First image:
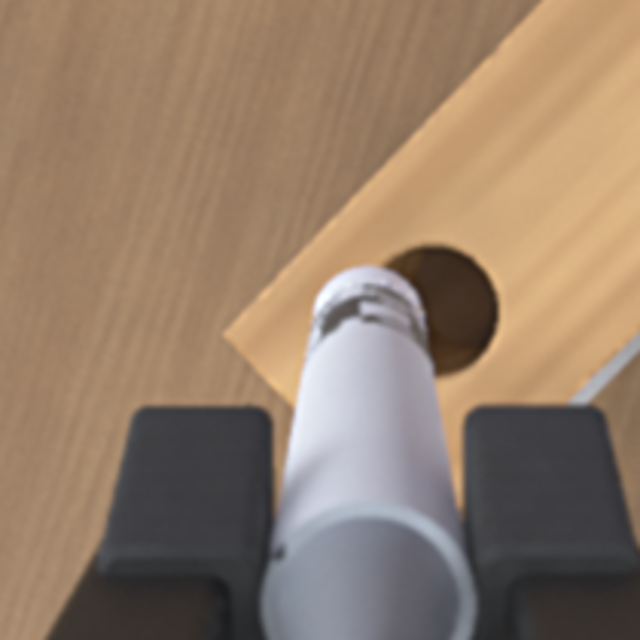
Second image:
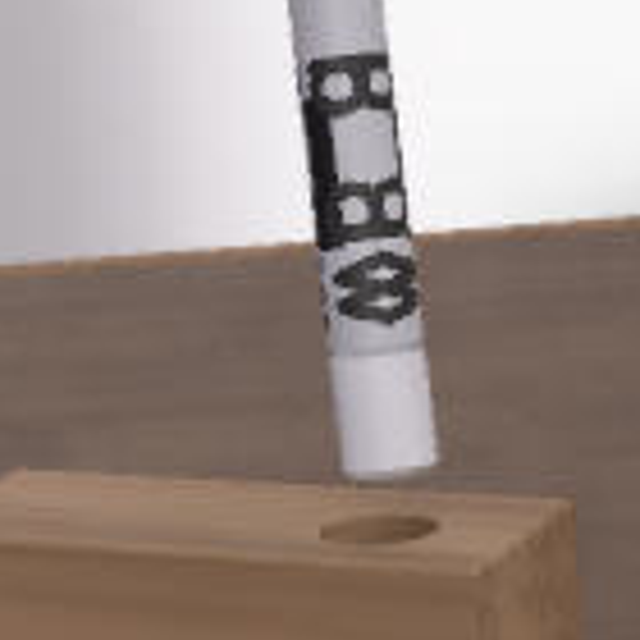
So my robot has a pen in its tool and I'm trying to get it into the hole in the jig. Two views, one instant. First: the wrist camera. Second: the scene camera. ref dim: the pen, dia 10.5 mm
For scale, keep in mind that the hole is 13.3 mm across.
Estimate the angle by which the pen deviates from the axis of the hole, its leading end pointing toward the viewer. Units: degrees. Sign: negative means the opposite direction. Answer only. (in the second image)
11
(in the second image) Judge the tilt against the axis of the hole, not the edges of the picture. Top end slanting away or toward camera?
away
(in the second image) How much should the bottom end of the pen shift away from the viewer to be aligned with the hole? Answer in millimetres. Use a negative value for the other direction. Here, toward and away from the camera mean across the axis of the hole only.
5
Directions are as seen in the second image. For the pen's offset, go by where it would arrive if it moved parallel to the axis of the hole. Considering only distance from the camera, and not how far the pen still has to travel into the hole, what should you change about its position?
Move it farther from the camera
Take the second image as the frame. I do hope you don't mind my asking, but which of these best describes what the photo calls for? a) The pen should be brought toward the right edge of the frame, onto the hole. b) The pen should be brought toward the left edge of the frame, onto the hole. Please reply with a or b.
b
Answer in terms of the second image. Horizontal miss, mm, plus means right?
2 mm
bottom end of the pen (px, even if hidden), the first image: (368, 319)
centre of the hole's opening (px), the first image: (433, 311)
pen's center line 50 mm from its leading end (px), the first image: (368, 396)
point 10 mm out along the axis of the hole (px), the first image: (416, 321)
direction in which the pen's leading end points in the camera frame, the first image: [0.02, -0.18, 0.98]
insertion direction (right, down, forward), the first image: [0.20, -0.16, 0.97]
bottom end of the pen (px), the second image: (391, 475)
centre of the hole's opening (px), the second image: (378, 527)
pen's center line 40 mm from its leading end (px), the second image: (348, 116)
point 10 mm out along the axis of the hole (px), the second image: (372, 441)
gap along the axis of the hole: 7 mm
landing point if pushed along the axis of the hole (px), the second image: (396, 538)
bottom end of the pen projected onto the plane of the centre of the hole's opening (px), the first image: (381, 312)
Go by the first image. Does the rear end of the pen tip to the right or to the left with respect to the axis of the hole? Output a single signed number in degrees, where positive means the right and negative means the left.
11
